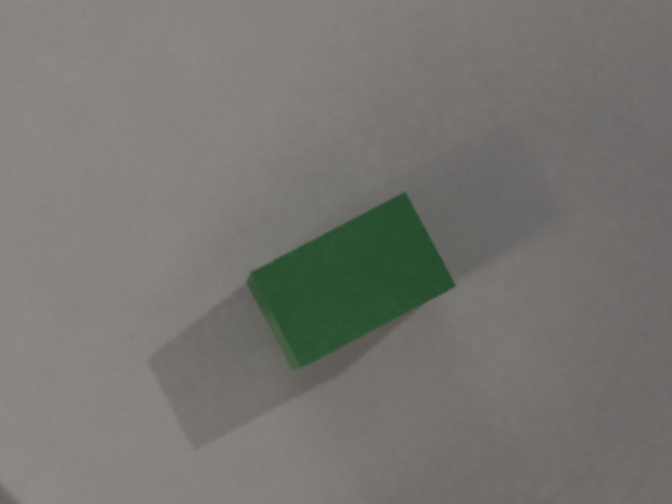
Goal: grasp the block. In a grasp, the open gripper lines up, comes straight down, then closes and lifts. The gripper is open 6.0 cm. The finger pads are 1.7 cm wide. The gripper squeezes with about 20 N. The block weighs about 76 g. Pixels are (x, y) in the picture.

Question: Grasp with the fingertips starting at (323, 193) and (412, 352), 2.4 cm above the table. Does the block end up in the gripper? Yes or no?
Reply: Yes
